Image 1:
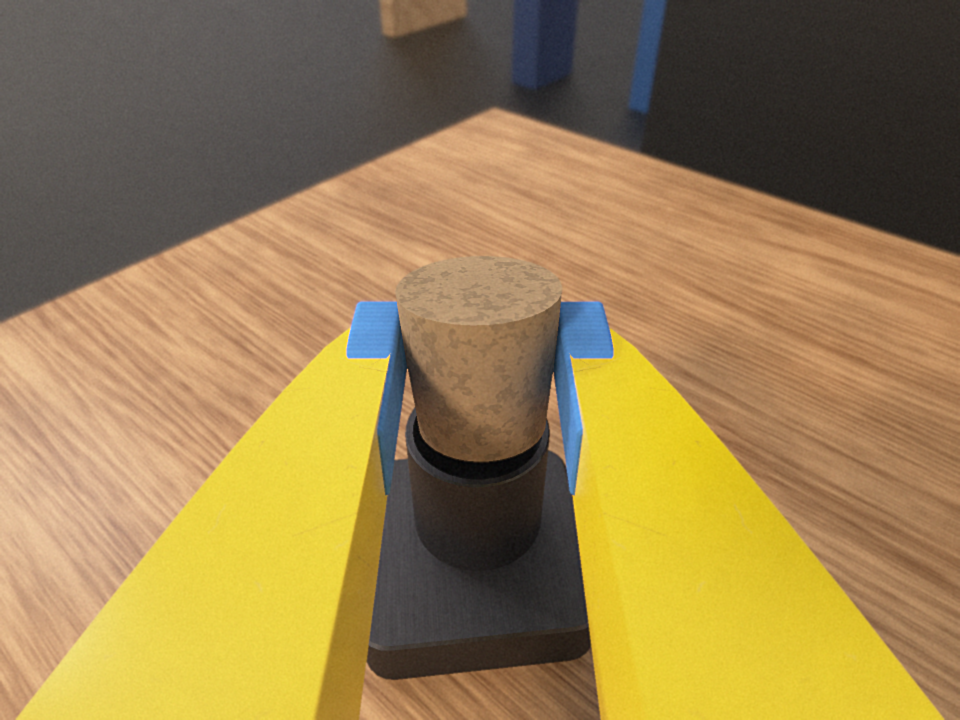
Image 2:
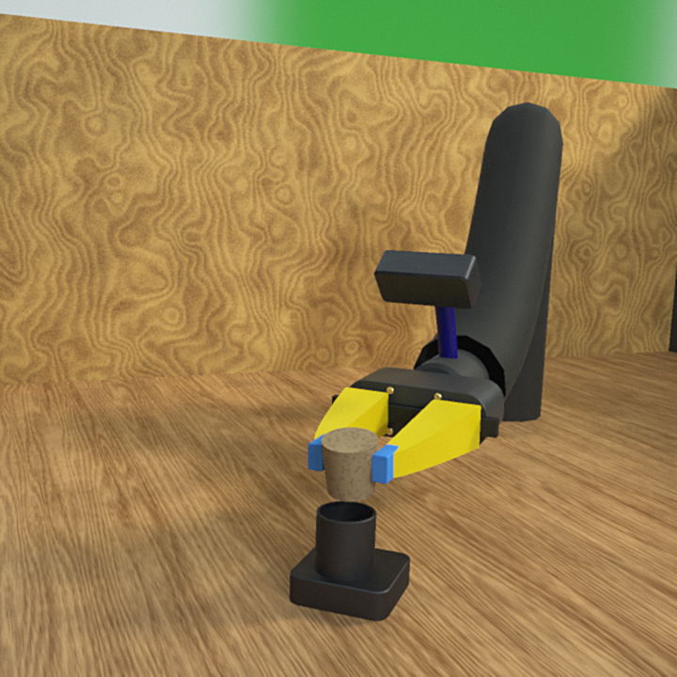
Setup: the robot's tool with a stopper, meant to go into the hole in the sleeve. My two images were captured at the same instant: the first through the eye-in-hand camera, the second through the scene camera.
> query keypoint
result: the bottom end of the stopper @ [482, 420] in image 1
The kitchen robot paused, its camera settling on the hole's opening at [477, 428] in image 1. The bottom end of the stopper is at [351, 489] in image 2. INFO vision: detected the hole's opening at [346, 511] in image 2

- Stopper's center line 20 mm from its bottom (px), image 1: [480, 340]
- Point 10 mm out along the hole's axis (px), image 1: [477, 397]
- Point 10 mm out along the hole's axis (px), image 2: [347, 494]
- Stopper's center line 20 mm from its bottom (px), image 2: [350, 458]
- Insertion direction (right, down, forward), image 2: [-0.03, 0.99, 0.16]
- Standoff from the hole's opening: 10.5 mm
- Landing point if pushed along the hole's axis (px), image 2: [350, 506]
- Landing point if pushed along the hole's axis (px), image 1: [482, 452]
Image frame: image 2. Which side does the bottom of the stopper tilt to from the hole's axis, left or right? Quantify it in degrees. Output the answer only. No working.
3 deg right
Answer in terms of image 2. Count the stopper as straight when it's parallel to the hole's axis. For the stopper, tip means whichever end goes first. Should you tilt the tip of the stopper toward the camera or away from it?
toward
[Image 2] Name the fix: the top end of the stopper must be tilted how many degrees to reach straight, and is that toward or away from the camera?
10 degrees away from the camera
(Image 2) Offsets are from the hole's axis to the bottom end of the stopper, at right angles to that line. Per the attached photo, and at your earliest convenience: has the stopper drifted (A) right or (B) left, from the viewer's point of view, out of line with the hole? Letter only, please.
A
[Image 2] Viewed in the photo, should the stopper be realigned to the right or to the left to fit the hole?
Left
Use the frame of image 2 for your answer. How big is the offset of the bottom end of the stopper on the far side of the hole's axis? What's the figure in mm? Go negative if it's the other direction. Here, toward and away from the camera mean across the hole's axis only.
7.4
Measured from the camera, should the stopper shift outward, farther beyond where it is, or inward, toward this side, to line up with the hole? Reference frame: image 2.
Inward
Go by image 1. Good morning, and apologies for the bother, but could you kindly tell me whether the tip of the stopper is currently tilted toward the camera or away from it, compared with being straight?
Toward
